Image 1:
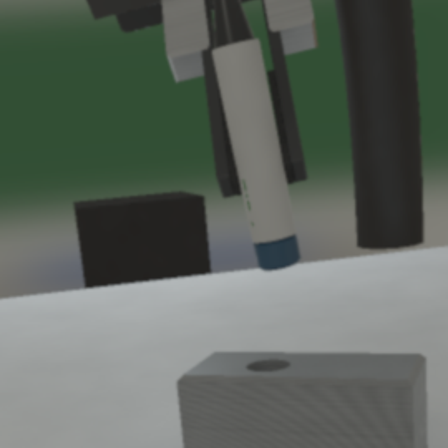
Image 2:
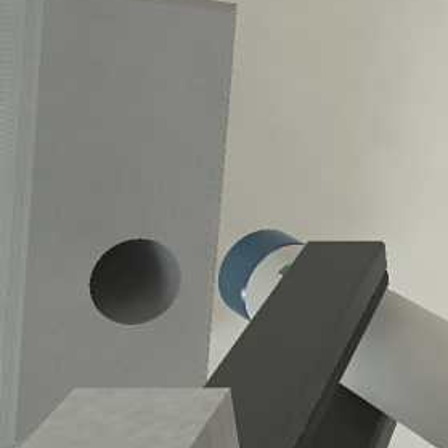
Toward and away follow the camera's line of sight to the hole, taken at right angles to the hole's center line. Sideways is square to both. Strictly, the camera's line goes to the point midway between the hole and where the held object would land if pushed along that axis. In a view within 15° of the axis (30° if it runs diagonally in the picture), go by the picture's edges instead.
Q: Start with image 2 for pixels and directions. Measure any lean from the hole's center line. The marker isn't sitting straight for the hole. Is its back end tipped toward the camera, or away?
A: Away
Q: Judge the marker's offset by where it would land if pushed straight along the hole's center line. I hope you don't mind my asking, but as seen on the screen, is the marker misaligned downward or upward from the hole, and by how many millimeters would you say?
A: Upward, 10 mm
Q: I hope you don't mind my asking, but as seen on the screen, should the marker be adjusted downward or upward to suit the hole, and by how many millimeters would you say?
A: Downward, 10 mm
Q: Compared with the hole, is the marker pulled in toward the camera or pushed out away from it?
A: Pushed out
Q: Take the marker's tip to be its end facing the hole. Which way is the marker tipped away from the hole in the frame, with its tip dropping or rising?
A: rising
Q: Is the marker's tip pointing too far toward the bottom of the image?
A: No
